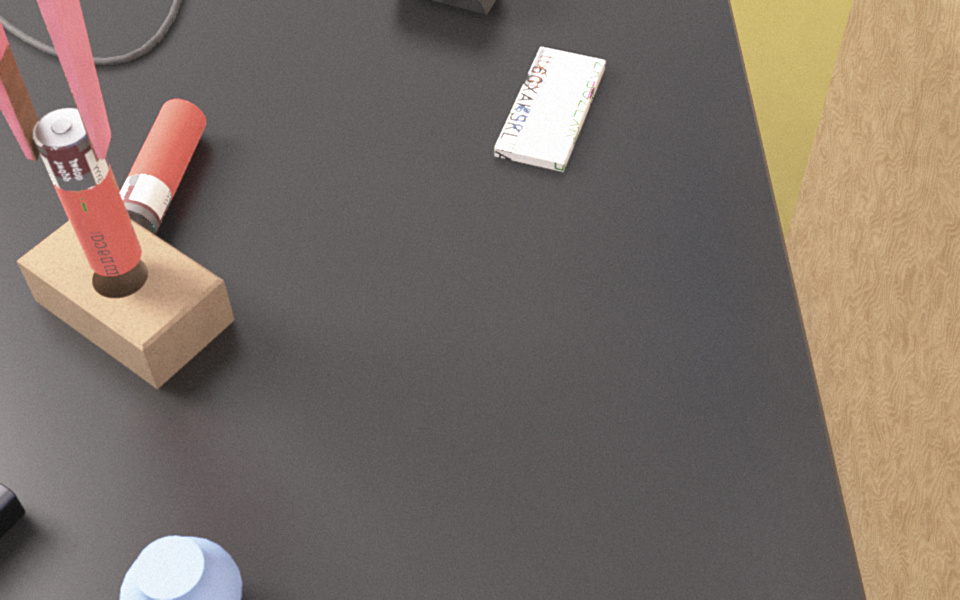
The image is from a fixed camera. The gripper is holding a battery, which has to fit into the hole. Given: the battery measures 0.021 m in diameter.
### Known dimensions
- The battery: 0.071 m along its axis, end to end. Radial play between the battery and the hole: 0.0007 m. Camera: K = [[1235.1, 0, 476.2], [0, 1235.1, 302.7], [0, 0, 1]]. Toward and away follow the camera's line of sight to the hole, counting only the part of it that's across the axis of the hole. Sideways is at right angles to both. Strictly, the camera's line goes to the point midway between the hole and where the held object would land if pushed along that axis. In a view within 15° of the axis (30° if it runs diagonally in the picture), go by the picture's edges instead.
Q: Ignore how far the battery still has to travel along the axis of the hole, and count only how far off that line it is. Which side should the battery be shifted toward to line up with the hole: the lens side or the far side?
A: the lens side

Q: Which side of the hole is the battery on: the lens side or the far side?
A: the far side

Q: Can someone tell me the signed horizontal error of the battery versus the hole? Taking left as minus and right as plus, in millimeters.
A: +1.1 mm

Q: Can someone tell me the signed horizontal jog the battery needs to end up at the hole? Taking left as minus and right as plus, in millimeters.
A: -1.1 mm

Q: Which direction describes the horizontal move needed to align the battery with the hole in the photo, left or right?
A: Left
